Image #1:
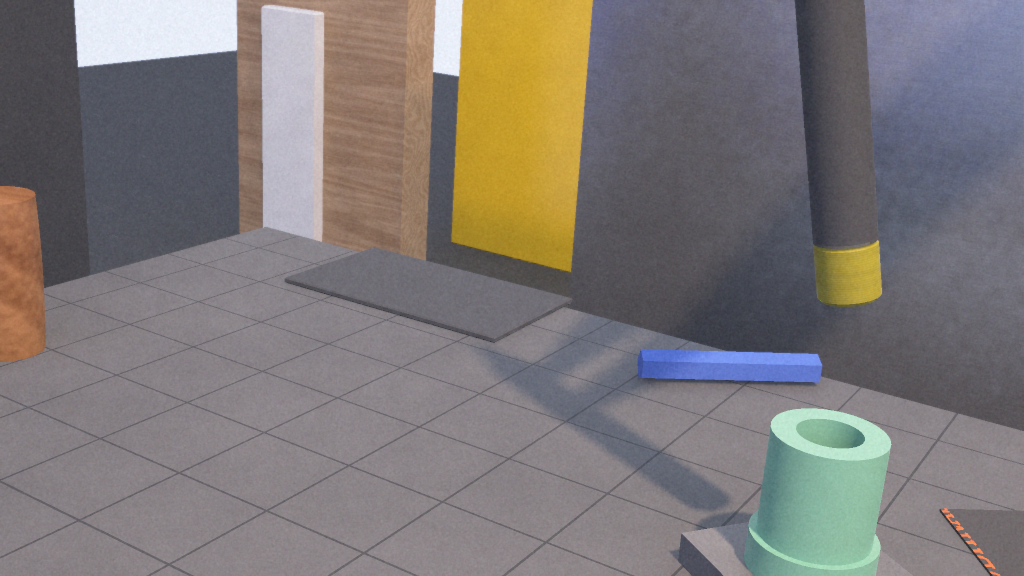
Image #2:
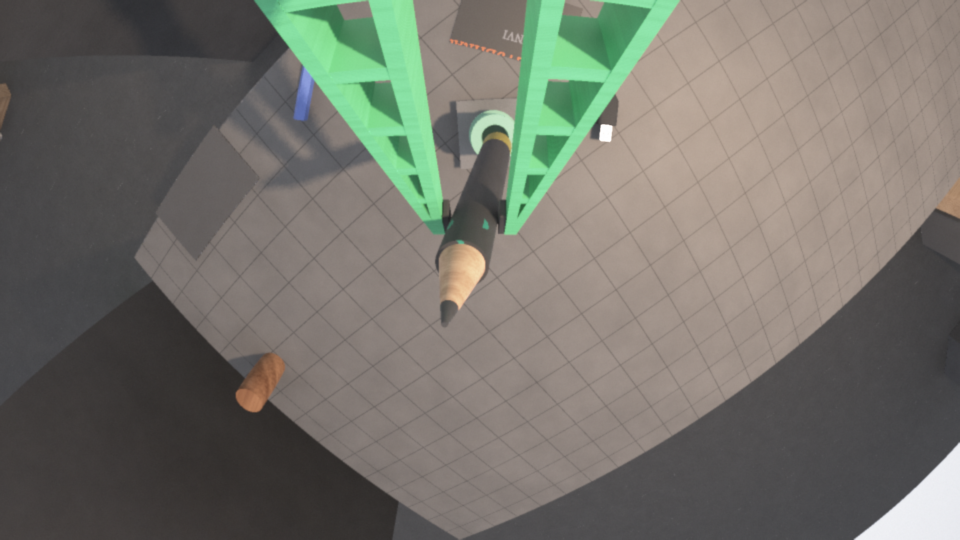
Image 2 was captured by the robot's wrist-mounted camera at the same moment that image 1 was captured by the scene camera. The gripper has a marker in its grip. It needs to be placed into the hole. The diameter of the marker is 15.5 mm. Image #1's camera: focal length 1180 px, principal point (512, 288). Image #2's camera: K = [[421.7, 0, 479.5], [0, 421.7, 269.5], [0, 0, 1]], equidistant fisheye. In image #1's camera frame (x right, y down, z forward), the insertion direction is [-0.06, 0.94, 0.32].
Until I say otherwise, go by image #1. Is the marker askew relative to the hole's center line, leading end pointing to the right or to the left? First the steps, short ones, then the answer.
Leading end at (849, 298)
50 mm back along its center line: (835, 96)
If it were straight, that would be at (882, 96)
The difference has a component of 45.8 px to the left
At about 4.41 px/mm, that's 45.8 / 4.41 = 10.4 mm
Its back end leans asin(10.4 / 50) = 12° that way, so its leading end points to the right
So: Right
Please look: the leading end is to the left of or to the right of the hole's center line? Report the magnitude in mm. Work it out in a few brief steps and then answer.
Leading end at (849, 298), hole at (830, 433)
Gap along the axis ≈ 36.8 mm
Pushed straight in, it lands at (827, 433)
Its miss has a component of 2.6 px to the left
Scale that way ≈ 4.04 px/mm
Offset = 2.6 / 4.04 = 0.6 mm
So: Left, 0.6 mm
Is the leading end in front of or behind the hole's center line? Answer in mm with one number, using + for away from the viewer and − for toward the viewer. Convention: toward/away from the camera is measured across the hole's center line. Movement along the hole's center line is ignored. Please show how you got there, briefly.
Leading end at (849, 298), hole at (830, 433)
Gap along the axis ≈ 36.8 mm
Pushed straight in, it lands at (827, 433)
Its miss has a component of 0.6 px toward the viewer
Scale that way ≈ 1.58 px/mm
Offset = 0.6 / 1.58 = 0.4 mm
So: -0.4
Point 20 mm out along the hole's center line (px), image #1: (842, 361)
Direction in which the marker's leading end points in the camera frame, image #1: [0.14, 0.95, 0.26]
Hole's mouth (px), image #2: (495, 138)
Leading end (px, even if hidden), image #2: (497, 145)
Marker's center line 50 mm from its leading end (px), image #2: (488, 176)
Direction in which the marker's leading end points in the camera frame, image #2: [0.12, -0.54, 0.83]
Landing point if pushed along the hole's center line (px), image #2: (495, 139)
